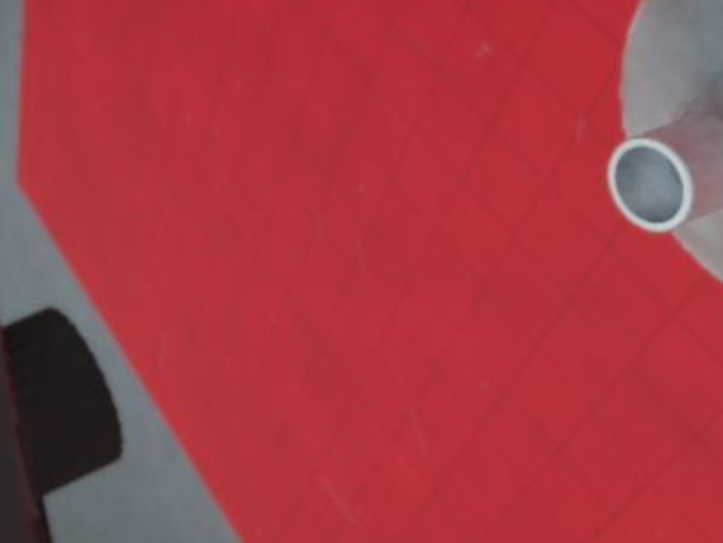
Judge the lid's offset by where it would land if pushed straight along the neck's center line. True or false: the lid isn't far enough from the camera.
False

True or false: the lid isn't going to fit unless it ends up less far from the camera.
True

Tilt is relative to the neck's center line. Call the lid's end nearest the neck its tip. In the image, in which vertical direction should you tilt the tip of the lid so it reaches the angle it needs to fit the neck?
Down

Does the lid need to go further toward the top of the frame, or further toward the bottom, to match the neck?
Further toward the bottom
